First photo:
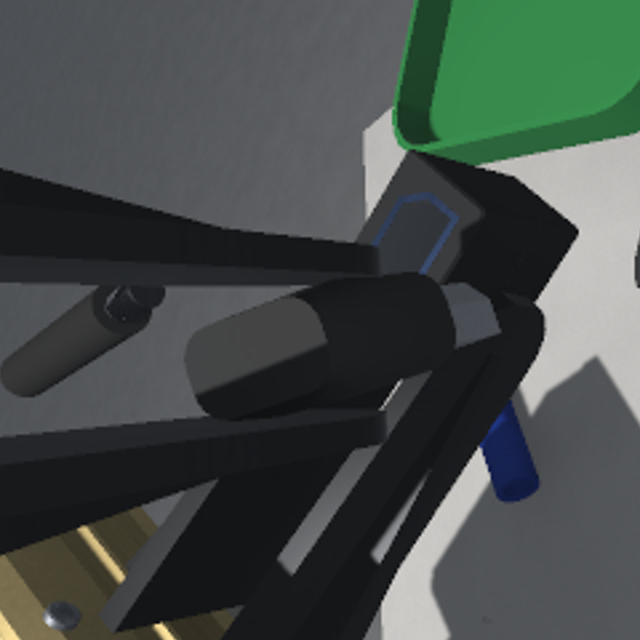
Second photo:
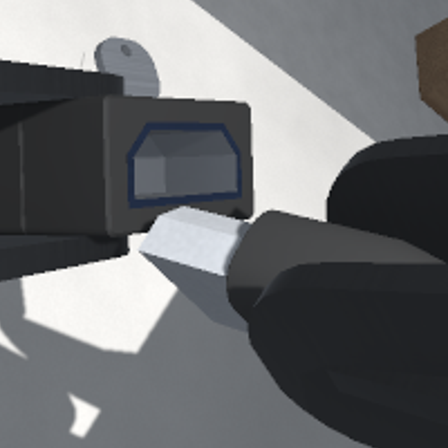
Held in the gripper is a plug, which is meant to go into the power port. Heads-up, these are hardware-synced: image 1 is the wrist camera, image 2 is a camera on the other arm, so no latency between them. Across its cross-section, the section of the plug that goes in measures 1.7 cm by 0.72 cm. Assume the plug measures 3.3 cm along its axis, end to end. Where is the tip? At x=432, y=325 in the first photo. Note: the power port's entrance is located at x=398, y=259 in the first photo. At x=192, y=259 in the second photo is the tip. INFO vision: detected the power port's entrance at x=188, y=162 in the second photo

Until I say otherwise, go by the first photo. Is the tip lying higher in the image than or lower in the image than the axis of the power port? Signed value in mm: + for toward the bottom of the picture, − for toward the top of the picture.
7.9
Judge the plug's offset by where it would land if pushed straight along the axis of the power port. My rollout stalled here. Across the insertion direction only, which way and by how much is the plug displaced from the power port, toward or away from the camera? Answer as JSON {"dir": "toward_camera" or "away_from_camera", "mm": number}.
{"dir": "toward_camera", "mm": 8.0}
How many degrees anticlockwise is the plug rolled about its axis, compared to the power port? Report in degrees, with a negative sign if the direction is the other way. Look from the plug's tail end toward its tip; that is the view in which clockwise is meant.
-36.5
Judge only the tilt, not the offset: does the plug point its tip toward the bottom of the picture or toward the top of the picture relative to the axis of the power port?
Up
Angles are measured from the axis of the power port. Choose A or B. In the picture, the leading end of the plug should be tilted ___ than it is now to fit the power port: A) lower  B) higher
A
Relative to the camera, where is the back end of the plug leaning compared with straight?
Toward the camera
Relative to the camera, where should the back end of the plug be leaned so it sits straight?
Away from the camera
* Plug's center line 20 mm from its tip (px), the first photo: x=339, y=343
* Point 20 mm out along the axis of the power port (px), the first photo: x=279, y=244
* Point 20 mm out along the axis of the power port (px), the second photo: x=332, y=157
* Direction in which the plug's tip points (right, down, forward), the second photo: [-0.86, -0.15, 0.49]
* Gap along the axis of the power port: 2.3 mm
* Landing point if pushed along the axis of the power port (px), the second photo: x=177, y=259
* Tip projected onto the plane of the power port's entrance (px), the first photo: x=444, y=325
